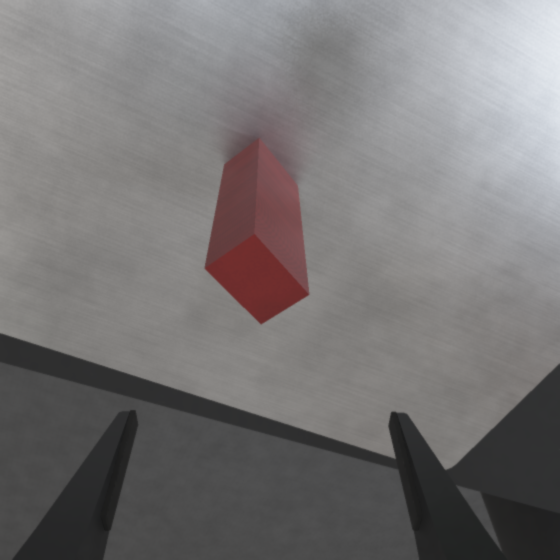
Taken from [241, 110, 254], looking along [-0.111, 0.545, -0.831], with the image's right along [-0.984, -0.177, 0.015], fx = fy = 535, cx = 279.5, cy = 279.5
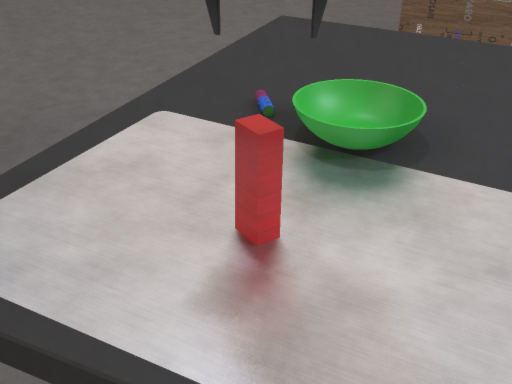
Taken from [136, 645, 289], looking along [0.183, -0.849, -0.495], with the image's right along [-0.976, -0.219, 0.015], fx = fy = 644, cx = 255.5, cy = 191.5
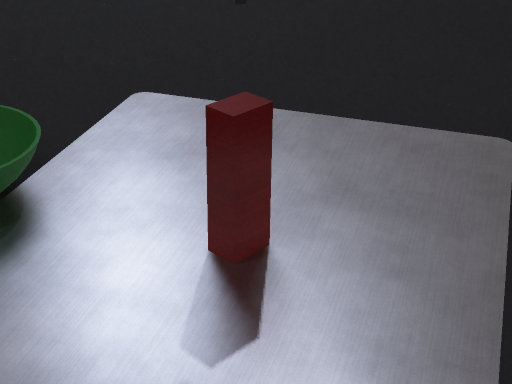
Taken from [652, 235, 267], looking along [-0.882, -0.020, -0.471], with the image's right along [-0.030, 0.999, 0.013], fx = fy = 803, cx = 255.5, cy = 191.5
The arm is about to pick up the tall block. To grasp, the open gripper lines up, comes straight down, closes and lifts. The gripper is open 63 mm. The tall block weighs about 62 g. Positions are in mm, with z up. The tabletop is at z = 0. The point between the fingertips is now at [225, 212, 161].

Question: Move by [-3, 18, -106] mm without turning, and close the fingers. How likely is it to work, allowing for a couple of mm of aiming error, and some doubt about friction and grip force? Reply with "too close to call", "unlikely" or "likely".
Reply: too close to call

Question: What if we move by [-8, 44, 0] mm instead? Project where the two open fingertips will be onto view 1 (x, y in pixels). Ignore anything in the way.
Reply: [161, 521] and [373, 521]

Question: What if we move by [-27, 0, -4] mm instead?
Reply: [244, 417] and [484, 419]
